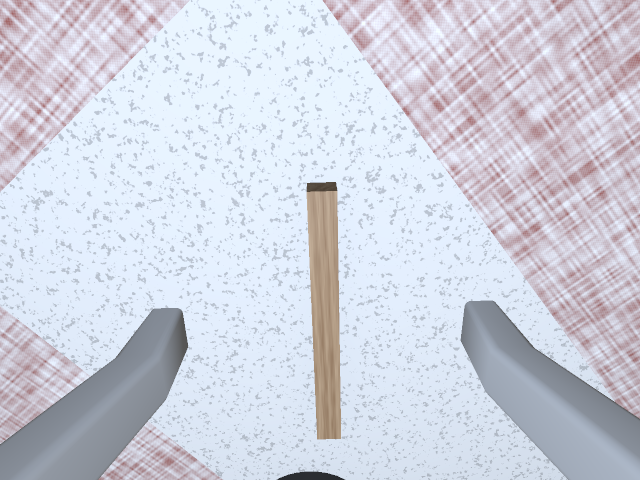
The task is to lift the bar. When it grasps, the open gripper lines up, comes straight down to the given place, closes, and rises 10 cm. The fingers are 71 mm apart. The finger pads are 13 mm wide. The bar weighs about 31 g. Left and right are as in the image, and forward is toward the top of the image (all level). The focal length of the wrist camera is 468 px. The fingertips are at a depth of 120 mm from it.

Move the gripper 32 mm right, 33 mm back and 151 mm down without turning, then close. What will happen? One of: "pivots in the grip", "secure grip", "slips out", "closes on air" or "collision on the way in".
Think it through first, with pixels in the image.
Open fingertips: [313, 227] and [435, 224]
Their height above the table: 9 mm
Way in: a finger hits the bar at [311, 242].
Answer: collision on the way in

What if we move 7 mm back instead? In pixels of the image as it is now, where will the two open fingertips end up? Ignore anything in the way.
[188, 352] and [459, 345]

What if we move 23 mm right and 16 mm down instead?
[280, 296] and [526, 290]

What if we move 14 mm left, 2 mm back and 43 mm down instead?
[177, 262] and [384, 257]
